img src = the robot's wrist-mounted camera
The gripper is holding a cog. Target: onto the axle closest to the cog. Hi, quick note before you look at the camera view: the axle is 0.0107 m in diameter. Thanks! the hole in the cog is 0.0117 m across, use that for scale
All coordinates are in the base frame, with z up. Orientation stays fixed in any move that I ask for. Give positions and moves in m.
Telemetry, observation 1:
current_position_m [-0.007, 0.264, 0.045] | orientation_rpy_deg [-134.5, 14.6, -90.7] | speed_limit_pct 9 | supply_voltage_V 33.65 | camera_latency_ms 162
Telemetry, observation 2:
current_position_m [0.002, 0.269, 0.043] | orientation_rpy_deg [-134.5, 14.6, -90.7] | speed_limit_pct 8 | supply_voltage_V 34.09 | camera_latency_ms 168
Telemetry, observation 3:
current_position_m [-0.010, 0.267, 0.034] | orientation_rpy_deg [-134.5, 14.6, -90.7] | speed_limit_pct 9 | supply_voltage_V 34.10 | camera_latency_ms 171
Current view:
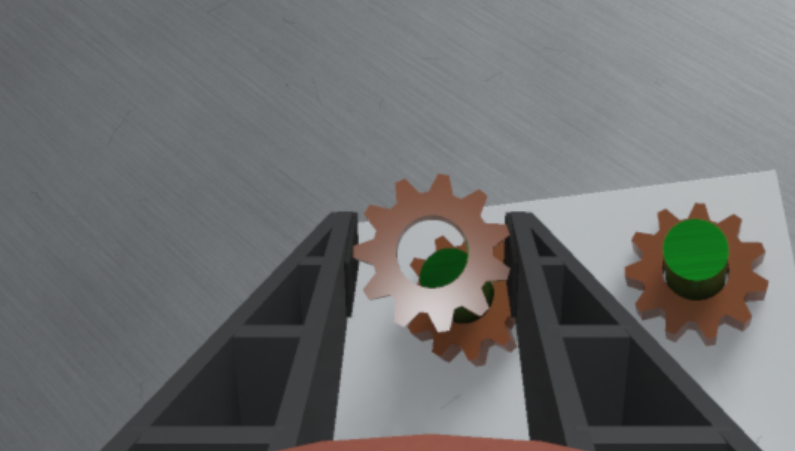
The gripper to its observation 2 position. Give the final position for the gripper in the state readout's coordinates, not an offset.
[0.002, 0.269, 0.043]
